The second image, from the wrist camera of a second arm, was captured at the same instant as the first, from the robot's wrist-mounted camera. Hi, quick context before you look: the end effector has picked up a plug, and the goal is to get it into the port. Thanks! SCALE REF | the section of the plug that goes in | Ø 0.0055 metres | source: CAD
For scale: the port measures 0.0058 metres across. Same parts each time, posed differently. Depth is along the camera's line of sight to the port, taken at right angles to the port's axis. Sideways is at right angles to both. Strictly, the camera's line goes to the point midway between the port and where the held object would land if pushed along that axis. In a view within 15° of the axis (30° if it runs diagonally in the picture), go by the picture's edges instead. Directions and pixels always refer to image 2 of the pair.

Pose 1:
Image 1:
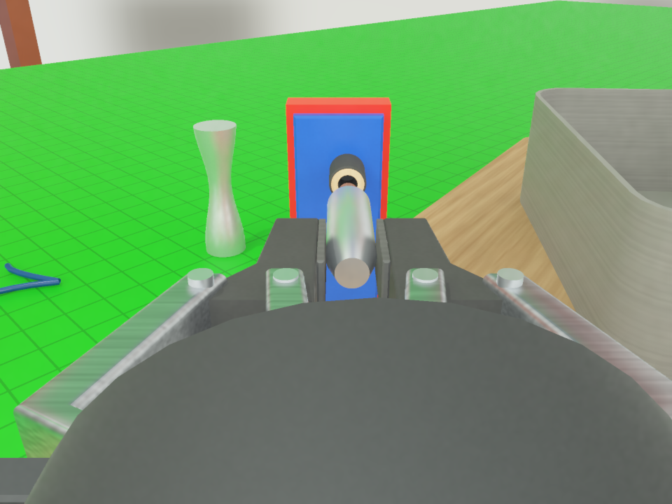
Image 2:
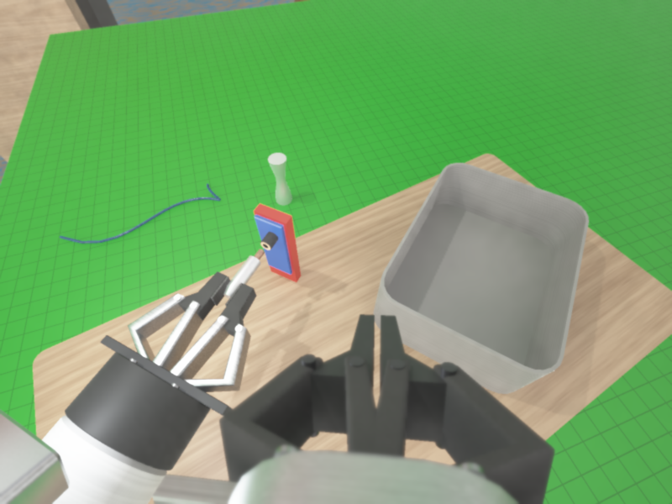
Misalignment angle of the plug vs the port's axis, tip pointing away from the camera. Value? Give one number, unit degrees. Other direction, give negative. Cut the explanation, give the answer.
0
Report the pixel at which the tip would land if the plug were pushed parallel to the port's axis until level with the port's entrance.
(265, 246)

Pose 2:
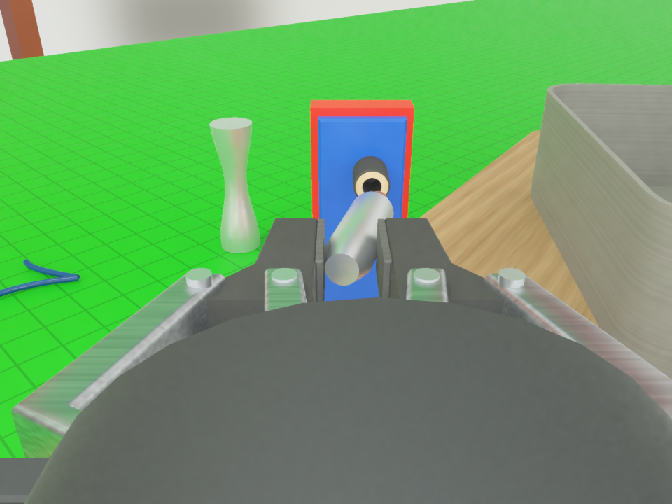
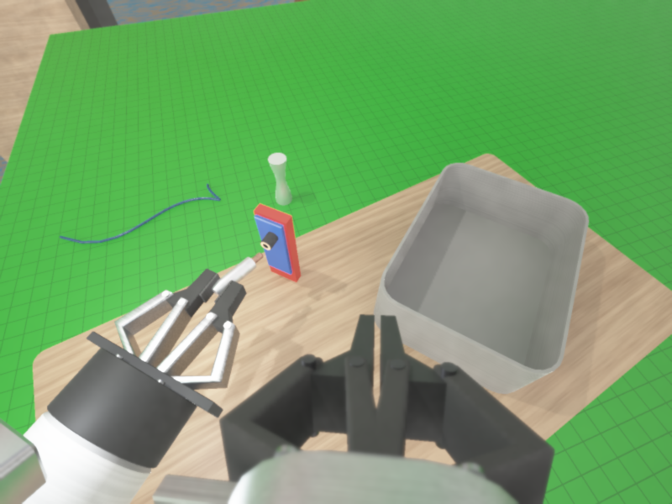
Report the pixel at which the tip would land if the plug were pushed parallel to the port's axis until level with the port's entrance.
(267, 246)

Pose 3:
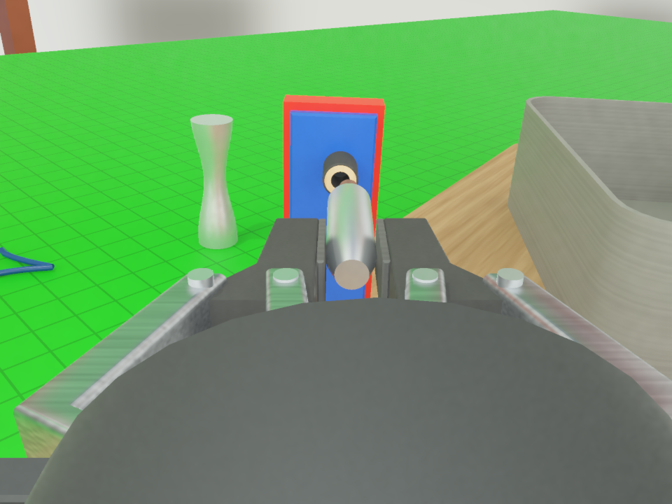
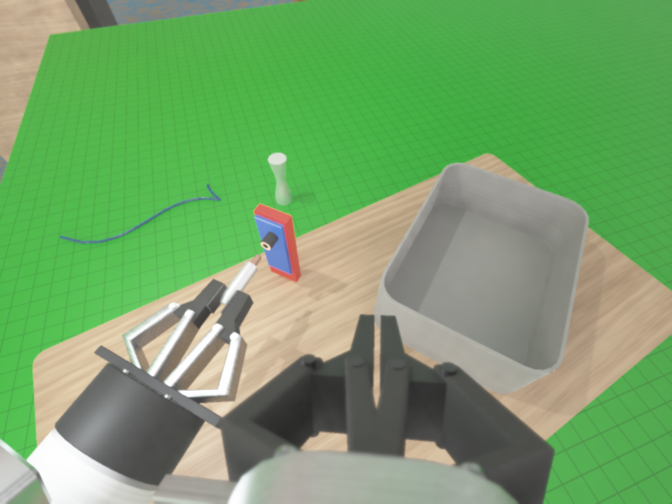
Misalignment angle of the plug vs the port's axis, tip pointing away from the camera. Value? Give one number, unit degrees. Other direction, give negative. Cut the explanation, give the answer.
-2
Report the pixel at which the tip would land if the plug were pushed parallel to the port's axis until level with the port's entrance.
(267, 245)

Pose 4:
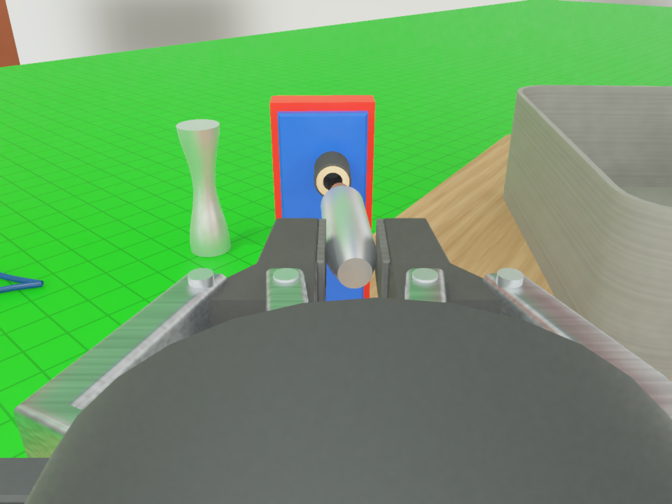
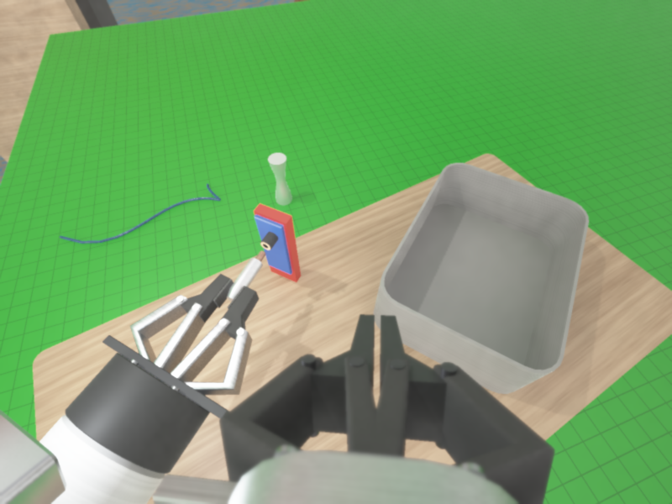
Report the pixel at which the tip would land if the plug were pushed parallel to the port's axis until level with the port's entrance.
(267, 247)
